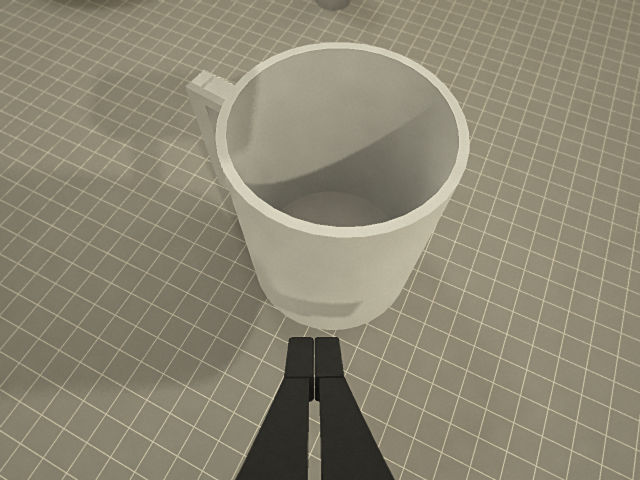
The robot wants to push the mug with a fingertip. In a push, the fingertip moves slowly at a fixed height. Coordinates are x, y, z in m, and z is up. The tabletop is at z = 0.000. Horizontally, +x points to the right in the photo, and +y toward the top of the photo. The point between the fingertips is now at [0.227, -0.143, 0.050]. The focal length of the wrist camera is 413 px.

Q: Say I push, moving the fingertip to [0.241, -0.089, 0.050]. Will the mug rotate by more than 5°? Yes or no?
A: Yes

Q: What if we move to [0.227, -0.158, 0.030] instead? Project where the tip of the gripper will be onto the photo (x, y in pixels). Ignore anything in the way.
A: [313, 397]

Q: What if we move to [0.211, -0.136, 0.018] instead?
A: [279, 347]
